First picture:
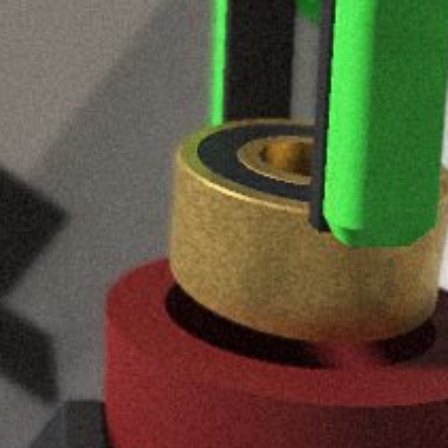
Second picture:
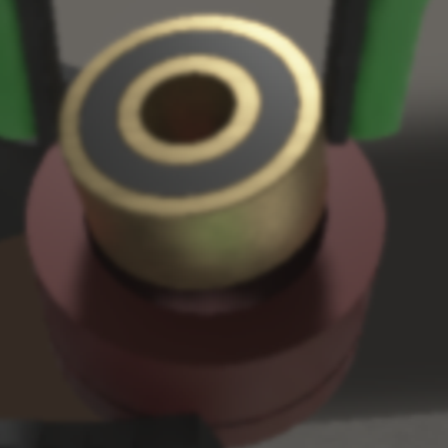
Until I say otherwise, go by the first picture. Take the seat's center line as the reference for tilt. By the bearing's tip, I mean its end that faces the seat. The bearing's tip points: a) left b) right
a
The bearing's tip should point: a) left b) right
b
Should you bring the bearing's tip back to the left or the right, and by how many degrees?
The right, 3°
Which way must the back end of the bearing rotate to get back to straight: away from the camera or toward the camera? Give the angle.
Away from the camera, 8°
